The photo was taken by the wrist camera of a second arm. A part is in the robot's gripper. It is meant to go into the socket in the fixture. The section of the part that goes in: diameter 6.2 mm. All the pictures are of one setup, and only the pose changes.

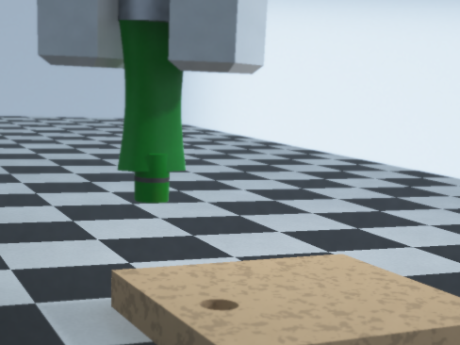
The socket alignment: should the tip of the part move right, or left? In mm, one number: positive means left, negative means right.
-12.5
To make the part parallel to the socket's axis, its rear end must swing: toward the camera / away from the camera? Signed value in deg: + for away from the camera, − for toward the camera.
0
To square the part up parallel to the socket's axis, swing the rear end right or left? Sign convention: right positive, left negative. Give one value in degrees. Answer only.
0
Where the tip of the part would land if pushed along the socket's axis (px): (149, 285)
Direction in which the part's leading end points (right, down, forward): [-0.04, 0.96, 0.26]

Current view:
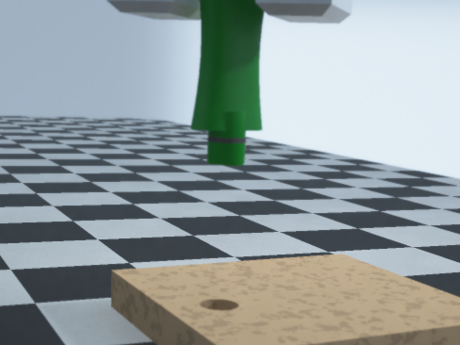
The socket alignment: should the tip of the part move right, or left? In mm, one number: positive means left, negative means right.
0.0
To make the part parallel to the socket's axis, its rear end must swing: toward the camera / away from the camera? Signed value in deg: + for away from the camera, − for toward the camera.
0
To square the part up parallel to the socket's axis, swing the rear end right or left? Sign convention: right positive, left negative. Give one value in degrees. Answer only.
0
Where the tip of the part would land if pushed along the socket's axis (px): (219, 304)
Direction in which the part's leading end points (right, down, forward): [-0.04, 0.96, 0.26]

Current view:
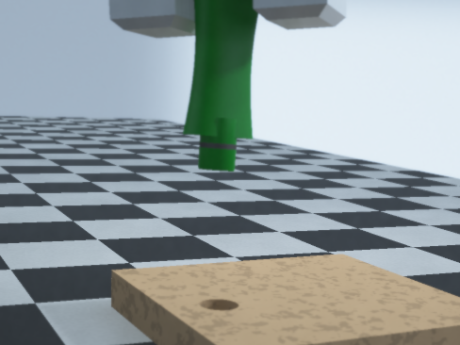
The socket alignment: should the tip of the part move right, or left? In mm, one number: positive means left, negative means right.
-1.5
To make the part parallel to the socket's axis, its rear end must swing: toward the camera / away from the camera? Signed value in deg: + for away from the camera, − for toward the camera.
-5
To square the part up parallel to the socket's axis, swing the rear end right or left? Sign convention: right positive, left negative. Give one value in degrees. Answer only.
-1
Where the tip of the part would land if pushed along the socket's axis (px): (210, 300)
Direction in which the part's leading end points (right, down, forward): [-0.07, 0.98, 0.18]

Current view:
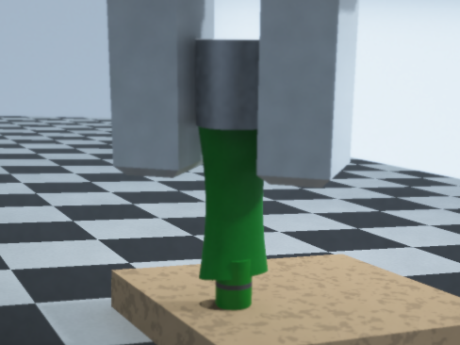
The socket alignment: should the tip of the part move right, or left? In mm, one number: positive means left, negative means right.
2.5
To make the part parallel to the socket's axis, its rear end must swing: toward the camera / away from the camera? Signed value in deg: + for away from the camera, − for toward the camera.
3
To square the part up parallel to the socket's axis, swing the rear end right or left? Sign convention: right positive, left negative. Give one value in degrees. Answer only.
2
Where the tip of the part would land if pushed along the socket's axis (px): (233, 306)
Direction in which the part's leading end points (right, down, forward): [0.00, 0.95, 0.32]

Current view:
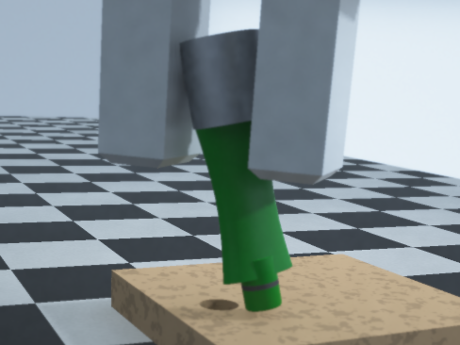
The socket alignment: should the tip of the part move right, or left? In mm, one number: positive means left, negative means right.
7.6
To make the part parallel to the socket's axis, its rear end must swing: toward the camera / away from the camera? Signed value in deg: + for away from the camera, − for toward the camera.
-1
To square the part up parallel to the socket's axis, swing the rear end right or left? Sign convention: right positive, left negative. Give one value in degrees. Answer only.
13
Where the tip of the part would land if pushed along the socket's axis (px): (263, 314)
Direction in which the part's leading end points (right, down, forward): [0.18, 0.96, 0.23]

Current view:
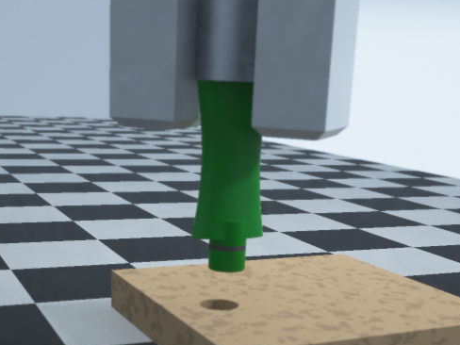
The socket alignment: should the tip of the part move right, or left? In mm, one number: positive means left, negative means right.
1.0
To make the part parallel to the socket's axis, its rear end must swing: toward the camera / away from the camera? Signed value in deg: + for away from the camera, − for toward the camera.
-1
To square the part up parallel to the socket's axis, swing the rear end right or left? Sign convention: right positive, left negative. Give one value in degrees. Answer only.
0
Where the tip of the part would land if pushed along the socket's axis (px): (224, 308)
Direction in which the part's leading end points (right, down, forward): [-0.04, 0.97, 0.25]

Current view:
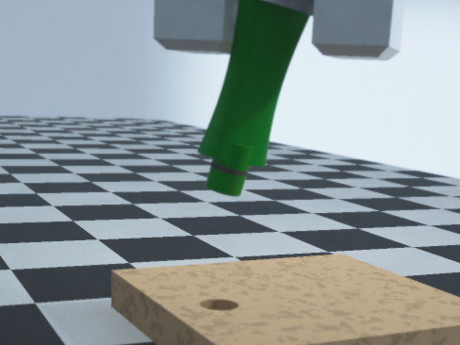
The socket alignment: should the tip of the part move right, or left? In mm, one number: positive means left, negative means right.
-0.2
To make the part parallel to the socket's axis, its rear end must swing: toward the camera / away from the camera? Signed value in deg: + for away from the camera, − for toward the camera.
4
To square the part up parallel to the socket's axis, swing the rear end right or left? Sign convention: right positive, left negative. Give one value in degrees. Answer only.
-13
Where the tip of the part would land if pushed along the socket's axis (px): (217, 302)
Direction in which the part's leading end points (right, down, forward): [-0.27, 0.91, 0.33]

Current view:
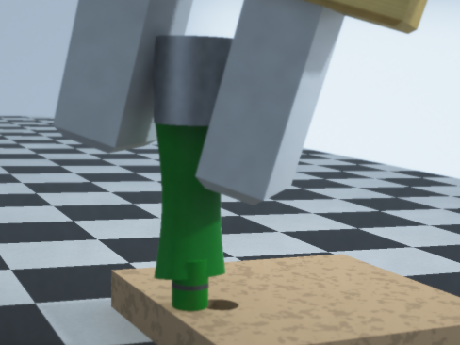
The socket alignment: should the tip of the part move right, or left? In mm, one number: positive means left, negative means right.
-5.0
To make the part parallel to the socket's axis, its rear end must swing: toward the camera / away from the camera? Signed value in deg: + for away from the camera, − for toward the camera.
0
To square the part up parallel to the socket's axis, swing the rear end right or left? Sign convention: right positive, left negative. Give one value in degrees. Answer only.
1
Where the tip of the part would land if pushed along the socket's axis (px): (189, 307)
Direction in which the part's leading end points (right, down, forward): [-0.03, 0.97, 0.26]
